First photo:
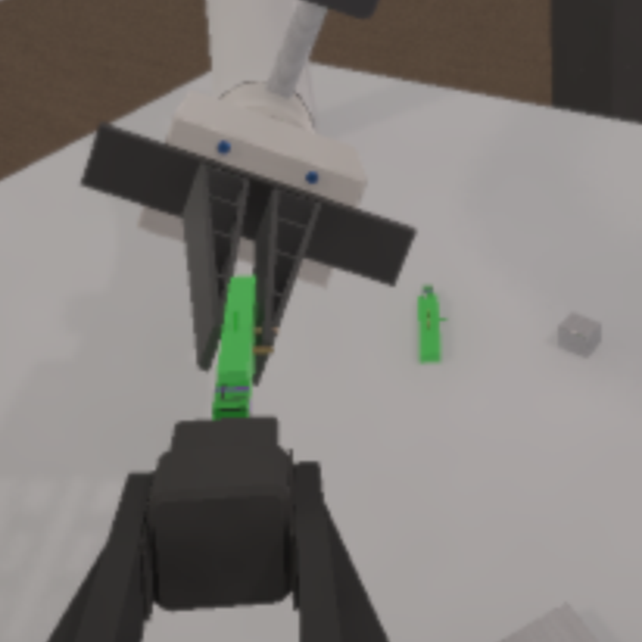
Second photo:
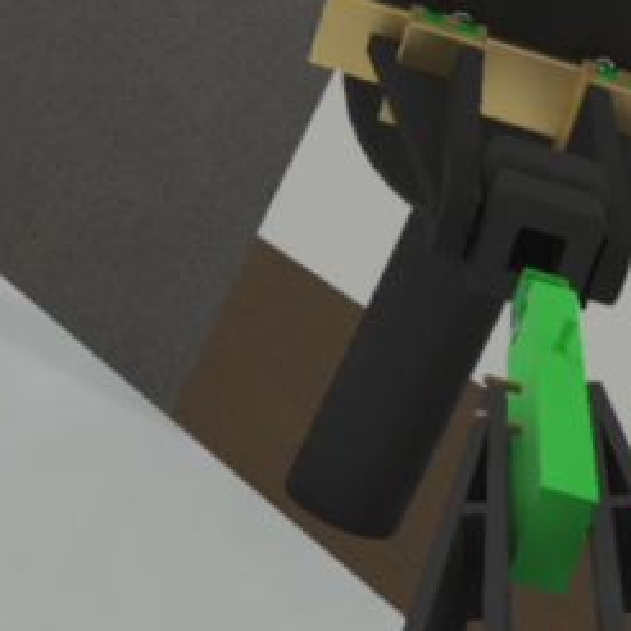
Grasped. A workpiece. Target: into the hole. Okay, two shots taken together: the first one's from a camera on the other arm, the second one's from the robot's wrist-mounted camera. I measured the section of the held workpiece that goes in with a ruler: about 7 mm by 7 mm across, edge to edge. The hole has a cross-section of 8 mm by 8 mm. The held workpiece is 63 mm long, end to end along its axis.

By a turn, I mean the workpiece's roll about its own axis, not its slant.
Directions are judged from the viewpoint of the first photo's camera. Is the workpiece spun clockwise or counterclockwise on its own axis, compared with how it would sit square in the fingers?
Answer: Counterclockwise
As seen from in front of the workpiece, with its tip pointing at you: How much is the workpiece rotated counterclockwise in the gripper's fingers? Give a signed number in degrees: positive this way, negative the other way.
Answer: 21.0
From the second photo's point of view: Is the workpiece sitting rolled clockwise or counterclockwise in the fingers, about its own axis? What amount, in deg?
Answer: Clockwise, 21.0 degrees
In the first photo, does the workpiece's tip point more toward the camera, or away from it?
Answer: Toward
